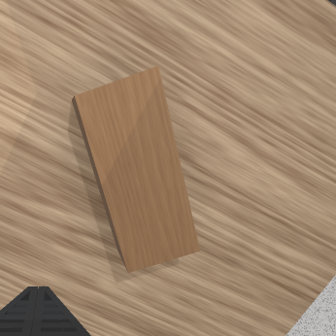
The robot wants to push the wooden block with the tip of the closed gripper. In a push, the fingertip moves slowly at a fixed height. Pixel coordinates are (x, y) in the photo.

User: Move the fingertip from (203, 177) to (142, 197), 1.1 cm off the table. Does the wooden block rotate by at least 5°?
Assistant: Yes.
